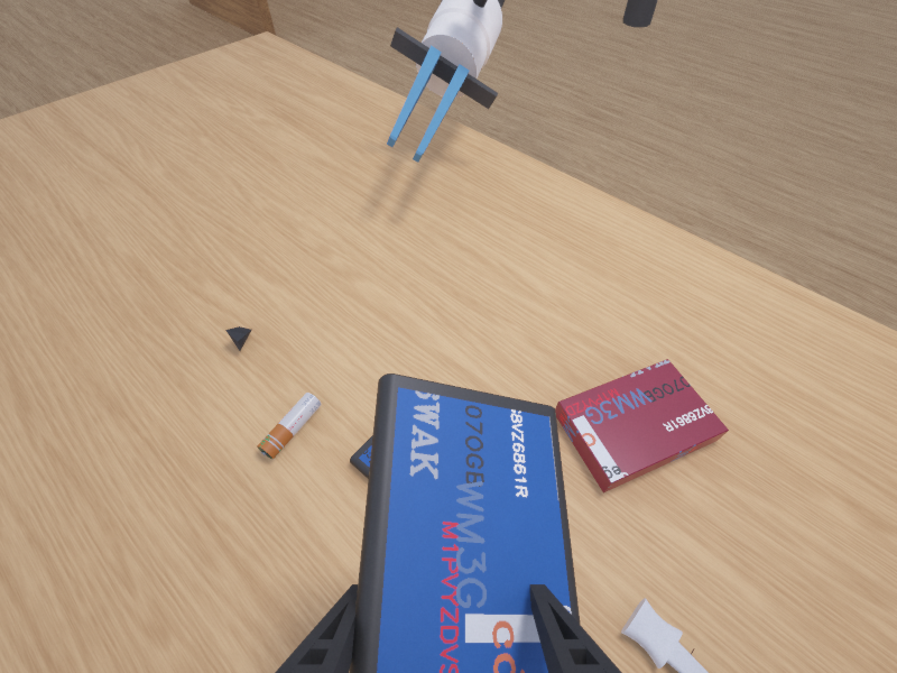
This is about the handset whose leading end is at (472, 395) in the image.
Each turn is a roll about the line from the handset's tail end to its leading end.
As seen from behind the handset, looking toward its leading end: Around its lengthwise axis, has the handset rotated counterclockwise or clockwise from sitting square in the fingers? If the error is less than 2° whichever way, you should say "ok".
clockwise
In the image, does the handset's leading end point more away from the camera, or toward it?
away
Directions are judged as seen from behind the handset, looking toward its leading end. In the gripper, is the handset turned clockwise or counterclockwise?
clockwise
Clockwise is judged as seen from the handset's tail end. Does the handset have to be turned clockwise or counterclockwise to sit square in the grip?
counterclockwise
